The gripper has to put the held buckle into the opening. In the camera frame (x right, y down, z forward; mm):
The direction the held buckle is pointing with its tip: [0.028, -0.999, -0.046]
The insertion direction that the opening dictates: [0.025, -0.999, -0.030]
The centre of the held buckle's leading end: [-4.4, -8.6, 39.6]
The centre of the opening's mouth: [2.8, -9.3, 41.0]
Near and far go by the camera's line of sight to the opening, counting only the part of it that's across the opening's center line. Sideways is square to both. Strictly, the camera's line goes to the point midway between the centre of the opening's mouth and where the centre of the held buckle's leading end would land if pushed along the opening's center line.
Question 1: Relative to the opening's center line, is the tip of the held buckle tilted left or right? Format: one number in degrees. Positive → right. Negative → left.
0.1

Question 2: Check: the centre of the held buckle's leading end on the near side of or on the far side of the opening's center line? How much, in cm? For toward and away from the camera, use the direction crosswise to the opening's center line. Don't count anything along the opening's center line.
Near side, 0.12 cm

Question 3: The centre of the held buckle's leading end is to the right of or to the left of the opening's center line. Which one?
Left

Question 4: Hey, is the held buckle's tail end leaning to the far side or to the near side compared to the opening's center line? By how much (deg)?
Far side, 0.9°
